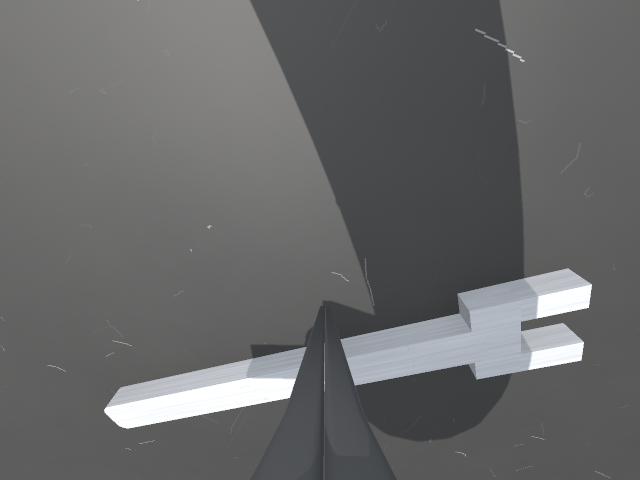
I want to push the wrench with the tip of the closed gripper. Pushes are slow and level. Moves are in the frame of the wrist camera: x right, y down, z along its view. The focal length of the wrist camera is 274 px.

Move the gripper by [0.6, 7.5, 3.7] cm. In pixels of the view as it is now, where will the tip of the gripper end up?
[333, 416]

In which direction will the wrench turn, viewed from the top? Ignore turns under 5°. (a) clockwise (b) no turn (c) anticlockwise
c

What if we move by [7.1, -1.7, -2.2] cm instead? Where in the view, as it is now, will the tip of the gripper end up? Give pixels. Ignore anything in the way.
[503, 283]
